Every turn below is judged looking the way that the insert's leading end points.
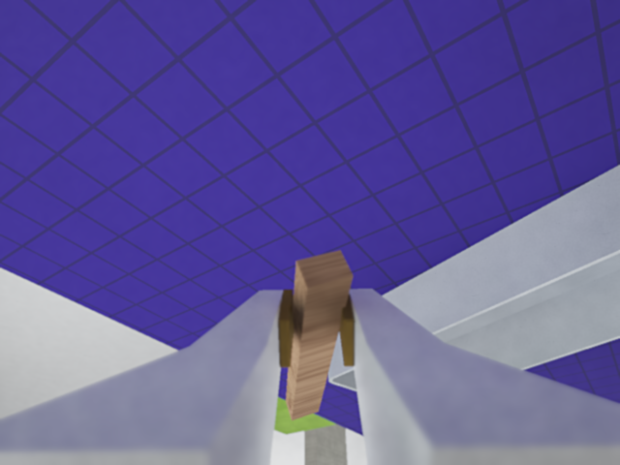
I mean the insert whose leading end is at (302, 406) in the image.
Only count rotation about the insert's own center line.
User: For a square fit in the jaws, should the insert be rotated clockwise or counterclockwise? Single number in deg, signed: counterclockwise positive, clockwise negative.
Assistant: -19.1
